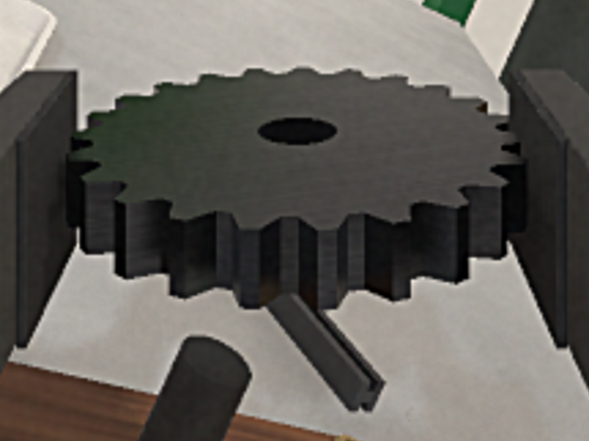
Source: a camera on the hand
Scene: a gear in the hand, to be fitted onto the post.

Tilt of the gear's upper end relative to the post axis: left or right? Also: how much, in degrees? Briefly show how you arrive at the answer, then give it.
Bottom at [297, 193]
10 mm back along its center line: [297, 108]
If it were straight, that would be at [333, 115]
The difference has a component of 35.6 px left
At about 8.68 px/mm, that's 35.6 / 8.68 = 4.1 mm
Its upper end leans asin(4.1 / 10) = 24° that way, so its bottom points right
Final answer: 24° left

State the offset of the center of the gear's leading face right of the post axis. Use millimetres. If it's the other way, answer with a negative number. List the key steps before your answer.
Bottom at [297, 193], post at [216, 360]
Gap along the axis ≈ 20.9 mm
Pushed straight on, it lands at [221, 360]
Its miss has a component of 4.3 px right
Scale that way ≈ 8.8 px/mm
Offset = 4.3 / 8.8 = 0.5 mm
Final answer: 0.5

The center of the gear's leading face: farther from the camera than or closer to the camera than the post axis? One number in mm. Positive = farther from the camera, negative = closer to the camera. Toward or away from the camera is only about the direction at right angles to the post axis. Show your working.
Bottom at [297, 193], post at [216, 360]
Gap along the axis ≈ 20.9 mm
Pushed straight on, it lands at [221, 360]
Its miss has a component of 2.5 px farther from the camera
Scale that way ≈ 4.41 px/mm
Offset = 2.5 / 4.41 = 0.6 mm
Final answer: 0.6

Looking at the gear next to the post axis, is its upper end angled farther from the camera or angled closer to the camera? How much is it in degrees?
6° closer
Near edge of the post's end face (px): [208, 379]
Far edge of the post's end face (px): [224, 343]
